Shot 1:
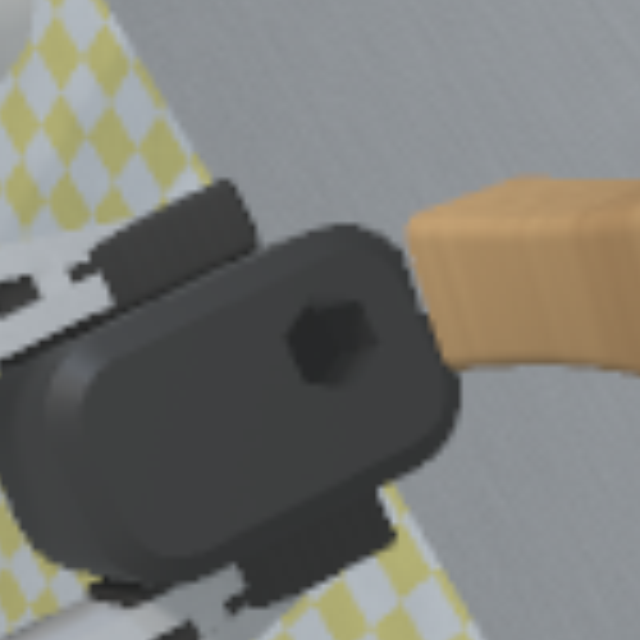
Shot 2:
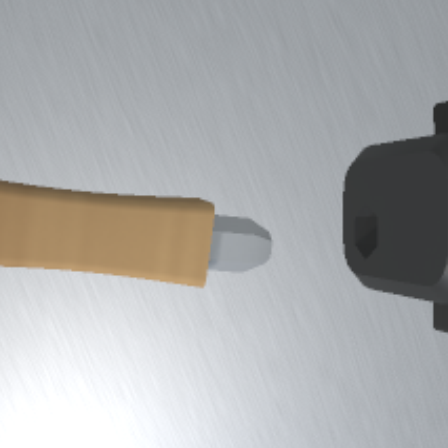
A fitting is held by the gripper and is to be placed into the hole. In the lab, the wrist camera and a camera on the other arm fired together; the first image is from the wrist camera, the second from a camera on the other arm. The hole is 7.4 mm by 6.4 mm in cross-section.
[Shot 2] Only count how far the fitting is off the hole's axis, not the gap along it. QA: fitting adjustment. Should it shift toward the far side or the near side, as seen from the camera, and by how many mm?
Near side, 5.0 mm

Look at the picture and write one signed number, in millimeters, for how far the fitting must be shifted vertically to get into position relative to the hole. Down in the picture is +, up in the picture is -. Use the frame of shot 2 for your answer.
-1.9 mm

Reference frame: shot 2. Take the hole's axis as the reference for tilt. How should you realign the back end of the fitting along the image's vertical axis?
Tilt it down

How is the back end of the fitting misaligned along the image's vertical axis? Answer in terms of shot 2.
Tilted up

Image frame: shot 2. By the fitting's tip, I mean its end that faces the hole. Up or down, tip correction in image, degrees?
Up 6°
